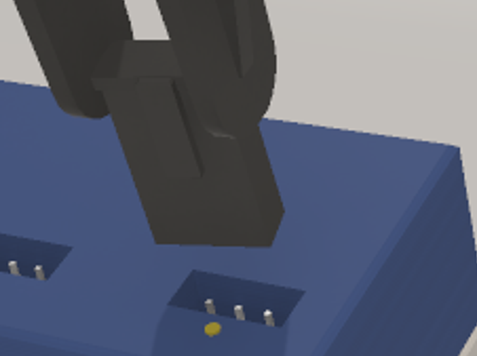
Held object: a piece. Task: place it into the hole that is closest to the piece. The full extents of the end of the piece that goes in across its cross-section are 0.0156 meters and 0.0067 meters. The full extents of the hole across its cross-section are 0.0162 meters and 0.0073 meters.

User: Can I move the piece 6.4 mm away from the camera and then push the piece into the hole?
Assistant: No. That move goes the wrong way. Swing the piece's back end 4° right and 3° away from the camera, pivoting on its tip. Turn it 9° clockwise, as seen from its back end. Move the piece 6.4 mm toward the camera. Then guide it straight in.
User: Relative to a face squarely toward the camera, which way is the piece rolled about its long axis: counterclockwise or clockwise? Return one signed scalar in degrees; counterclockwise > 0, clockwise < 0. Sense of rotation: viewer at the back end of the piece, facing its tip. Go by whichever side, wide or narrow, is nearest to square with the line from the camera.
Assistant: -29
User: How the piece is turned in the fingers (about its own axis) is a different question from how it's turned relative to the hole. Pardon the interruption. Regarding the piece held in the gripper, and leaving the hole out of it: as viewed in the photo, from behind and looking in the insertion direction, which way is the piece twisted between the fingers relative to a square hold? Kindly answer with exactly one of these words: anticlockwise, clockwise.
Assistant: anticlockwise
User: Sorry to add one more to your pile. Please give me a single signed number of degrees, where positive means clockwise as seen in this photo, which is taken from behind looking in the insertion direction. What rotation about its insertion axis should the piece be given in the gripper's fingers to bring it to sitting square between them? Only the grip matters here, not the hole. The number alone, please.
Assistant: 10
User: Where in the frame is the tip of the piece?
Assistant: (220, 229)
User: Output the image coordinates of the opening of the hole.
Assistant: (235, 297)
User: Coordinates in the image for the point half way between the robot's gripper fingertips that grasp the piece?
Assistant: (177, 110)
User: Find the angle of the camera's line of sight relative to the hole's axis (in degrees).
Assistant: 52°
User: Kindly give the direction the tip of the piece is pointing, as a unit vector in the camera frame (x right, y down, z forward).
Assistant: [0.30, 0.79, 0.53]
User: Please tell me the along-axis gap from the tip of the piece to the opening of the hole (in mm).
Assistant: 6.2 mm
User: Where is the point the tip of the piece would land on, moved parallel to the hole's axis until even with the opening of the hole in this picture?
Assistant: (229, 267)
